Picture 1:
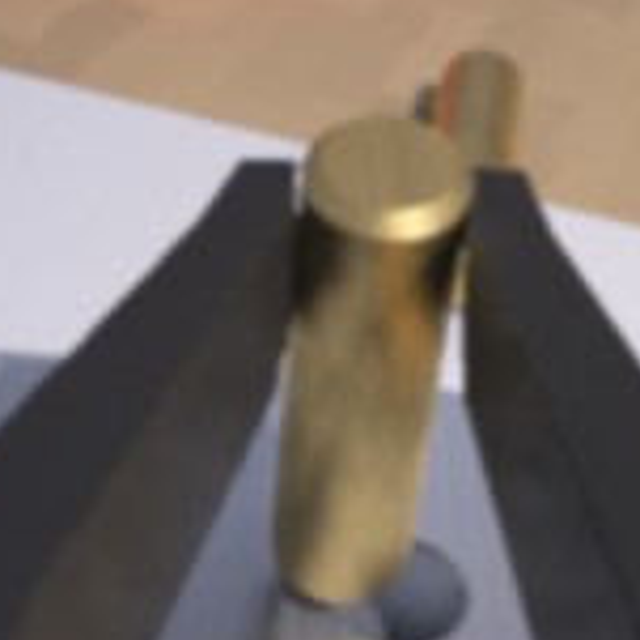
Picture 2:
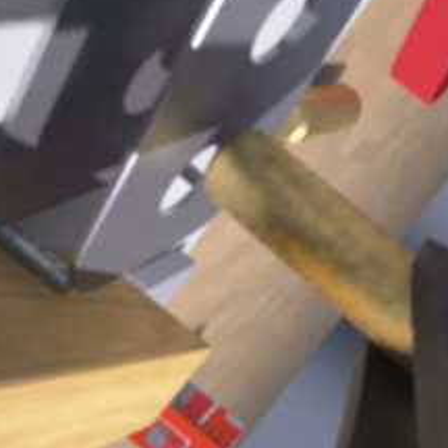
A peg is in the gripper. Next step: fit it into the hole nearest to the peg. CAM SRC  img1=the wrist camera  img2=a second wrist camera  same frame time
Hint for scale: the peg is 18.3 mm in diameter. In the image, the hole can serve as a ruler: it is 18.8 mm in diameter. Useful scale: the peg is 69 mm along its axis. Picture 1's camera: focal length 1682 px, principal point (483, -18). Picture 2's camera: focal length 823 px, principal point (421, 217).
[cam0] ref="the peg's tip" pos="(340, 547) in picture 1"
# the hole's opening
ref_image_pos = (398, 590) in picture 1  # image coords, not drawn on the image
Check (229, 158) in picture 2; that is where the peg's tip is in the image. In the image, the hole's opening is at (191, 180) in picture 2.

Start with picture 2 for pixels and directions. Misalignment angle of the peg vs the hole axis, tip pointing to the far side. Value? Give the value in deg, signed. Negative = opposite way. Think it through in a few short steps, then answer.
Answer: If it were straight, the peg would be seen about 75° from end-on
It's seen about 65° from end-on
Its tail end leans 75 - 65 = 10° to the near side, so its tip points to the far side
So: 10
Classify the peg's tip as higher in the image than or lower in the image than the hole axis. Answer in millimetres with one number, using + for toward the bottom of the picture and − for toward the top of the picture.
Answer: -8.6
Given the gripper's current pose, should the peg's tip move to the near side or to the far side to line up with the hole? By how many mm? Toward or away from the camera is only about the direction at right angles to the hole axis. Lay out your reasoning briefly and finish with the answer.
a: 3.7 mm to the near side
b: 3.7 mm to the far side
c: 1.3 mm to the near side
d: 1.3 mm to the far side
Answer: Picture 2: tip at (229, 158), hole at (191, 180)
Picture 1: tip at (340, 547), hole at (398, 590)
Let g be the gap along the axis, d the offset away from picture 2's camera, and s the offset downward in picture 2
s ≈ -8.6 mm
In picture 2 it looks 3.0 mm out along the axis: 0.96 g + 0.27 d + 0.01 s = 3.0
In picture 1 it looks 3.6 mm out along the axis: 0.68 g + 0.69 d - 0.24 s = 3.6
Solving: g = 3.6 mm, d = -1.3 mm
So: d
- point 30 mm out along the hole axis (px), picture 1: (435, 415)
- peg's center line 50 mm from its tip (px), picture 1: (373, 287)
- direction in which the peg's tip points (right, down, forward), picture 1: [-0.13, 0.78, 0.61]
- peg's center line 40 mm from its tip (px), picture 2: (371, 278)
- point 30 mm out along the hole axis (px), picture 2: (302, 268)
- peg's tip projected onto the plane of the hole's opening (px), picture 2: (216, 148)
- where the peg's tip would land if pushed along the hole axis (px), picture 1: (336, 567)
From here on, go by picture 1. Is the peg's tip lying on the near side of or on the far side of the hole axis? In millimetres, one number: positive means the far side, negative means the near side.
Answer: 1.8
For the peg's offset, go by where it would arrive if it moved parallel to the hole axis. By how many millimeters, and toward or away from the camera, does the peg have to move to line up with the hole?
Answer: 1.8 mm toward the camera.
